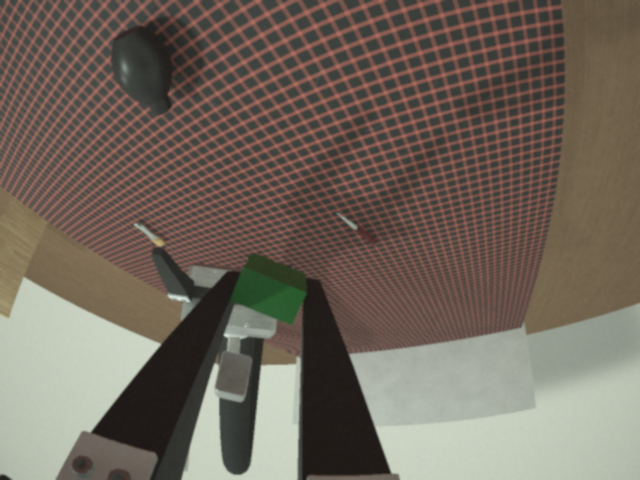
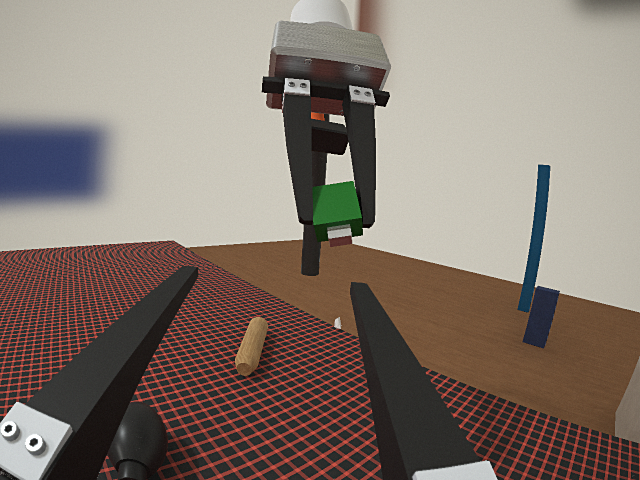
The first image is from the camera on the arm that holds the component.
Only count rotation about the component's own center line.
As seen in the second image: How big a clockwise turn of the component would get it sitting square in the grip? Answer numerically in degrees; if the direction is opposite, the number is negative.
17.6

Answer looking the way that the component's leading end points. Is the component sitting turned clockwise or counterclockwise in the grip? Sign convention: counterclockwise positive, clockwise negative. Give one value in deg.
-17.6

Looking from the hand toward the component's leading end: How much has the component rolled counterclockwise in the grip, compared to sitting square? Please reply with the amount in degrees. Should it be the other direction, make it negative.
-17.6
